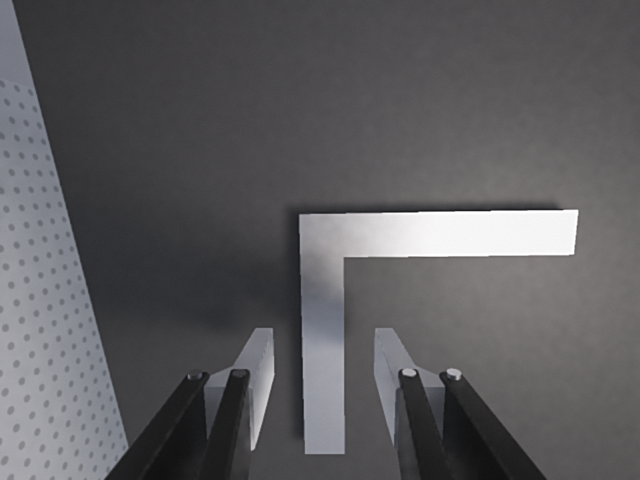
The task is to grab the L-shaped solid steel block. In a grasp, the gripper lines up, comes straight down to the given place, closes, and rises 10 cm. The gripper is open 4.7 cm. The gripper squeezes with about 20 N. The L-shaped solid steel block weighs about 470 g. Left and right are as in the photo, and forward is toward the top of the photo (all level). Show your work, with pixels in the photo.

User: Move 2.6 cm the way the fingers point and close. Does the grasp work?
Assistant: Open fingertips: [280, 329] and [367, 329]
Their height above the table: 0.6 cm
Way in: clear.
The fingers overlap it by 0.5 cm from their tips.
Width at the pads: 2.1 cm
Once gripped, the pads press on it head-on.
Weight: about 470 g
Center of mass: [382, 289], 3.8 cm horizontally from the middle of where it's gripped
The pads can hold that.
Answer: Yes
